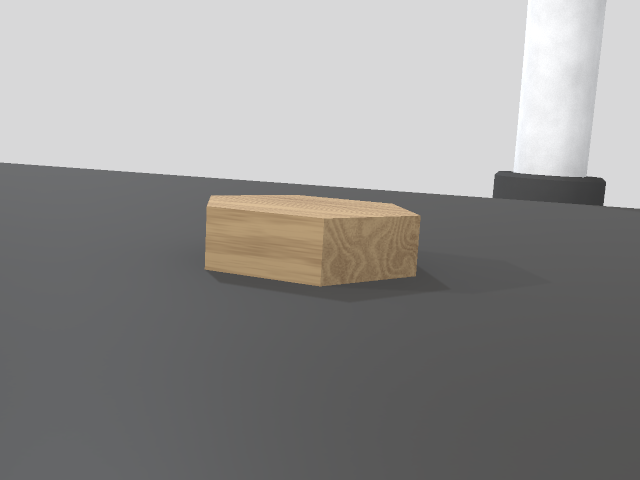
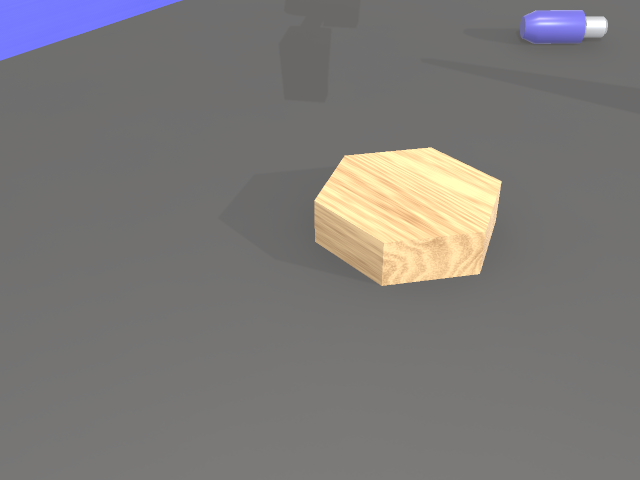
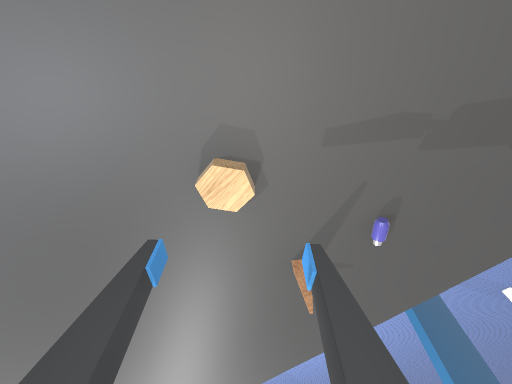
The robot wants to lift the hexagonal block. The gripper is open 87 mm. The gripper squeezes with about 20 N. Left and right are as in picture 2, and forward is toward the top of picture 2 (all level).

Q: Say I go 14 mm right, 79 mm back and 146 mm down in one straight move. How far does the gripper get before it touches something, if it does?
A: About 131 mm
